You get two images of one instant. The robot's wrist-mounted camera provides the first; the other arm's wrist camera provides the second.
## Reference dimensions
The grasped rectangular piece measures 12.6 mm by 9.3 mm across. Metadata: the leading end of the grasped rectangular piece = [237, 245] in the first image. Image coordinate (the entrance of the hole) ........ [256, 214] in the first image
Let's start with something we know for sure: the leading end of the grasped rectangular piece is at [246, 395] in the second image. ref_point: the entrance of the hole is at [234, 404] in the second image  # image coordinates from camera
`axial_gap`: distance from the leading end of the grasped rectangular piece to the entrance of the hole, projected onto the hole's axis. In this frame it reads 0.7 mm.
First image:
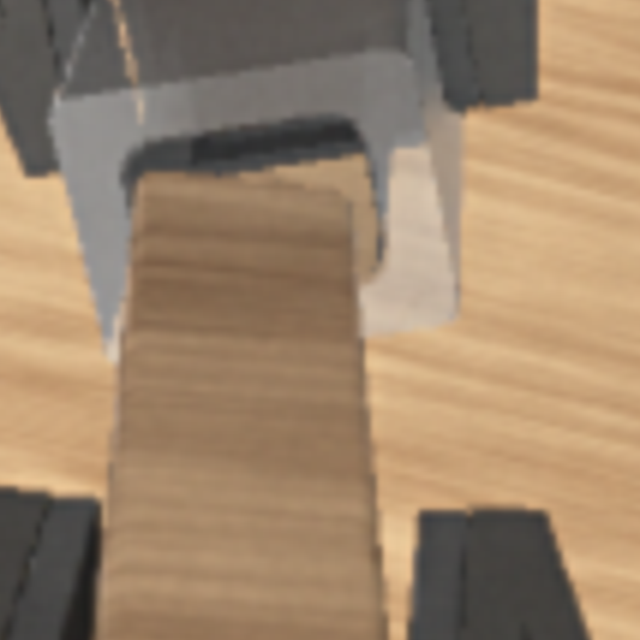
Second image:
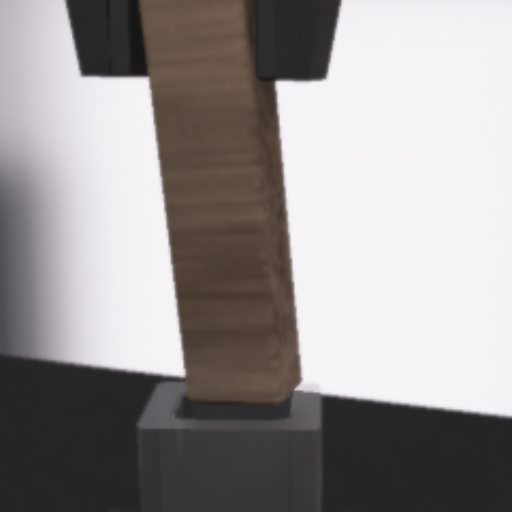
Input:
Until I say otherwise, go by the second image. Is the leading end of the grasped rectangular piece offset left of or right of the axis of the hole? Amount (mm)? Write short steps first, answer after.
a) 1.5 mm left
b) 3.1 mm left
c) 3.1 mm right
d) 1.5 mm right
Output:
Tip at [246, 395], hole at [234, 404]
Gap along the axis ≈ 0.7 mm
Pushed straight in, it lands at [246, 400]
Its miss has a component of 12.1 px right
Scale that way ≈ 8.06 px/mm
Offset = 12.1 / 8.06 = 1.5 mm
So: d
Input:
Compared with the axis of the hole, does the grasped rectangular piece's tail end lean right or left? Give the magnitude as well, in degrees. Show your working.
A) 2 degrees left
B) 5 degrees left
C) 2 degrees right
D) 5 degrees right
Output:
Tip at [246, 395]
30 mm back along its center line: [220, 152]
If it were straight, that would be at [242, 151]
The difference has a component of 21.7 px left
At about 8.58 px/mm, that's 21.7 / 8.58 = 2.5 mm
Its tail end leans asin(2.5 / 30) = 5° that way, so its tip points right
So: B
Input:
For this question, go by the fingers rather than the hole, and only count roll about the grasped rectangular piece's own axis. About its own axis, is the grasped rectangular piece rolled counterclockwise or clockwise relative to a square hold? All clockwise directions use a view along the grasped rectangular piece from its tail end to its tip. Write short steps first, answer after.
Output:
Across its tip, its midline runs from [206, 394] to [287, 396]
Square in the fingers, that would run from [204, 395] to [288, 395]
So it's rolled about 6° clockwise
So: clockwise
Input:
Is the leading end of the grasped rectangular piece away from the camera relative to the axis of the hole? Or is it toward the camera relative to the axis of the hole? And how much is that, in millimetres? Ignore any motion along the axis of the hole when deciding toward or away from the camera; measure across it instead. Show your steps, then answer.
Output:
The second image: tip at [246, 395], hole at [234, 404]
The first image: tip at [237, 245], hole at [256, 214]
Let g be the gap along the axis, d the offset away from the second image's camera, and s the offset to the right in the second image
s ≈ 1.5 mm
In the second image it looks 1.1 mm out along the axis: 0.95 g + 0.32 d = 1.1
In the first image it looks 2.0 mm out along the axis: 0.42 g + 0.82 d + 0.39 s = 2.0
Solving: g = 0.7 mm, d = 1.4 mm
So: away, 1.4 mm
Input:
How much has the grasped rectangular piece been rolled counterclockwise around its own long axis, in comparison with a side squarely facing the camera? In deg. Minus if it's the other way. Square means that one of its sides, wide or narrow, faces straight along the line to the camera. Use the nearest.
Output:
-24
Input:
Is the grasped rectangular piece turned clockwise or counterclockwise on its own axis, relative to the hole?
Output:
clockwise
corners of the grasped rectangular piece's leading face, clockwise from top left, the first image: [151, 177], [337, 195], [322, 311], [138, 294]
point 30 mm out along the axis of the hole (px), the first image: [209, 464]
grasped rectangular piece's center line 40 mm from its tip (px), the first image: [236, 594]
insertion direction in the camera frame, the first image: [0.02, -0.38, 0.93]
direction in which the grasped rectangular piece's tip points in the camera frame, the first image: [-0.07, -0.36, 0.93]
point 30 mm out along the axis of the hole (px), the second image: [229, 158]
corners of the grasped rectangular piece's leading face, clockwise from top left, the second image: [194, 404], [218, 384], [297, 386], [276, 406]
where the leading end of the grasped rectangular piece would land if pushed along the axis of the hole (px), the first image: [238, 240]
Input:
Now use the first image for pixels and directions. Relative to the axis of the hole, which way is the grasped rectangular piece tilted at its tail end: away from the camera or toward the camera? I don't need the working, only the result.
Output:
toward
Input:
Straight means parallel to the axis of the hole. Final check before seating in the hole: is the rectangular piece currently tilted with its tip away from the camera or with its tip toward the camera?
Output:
It is tilted with its tip 2° away from the camera.
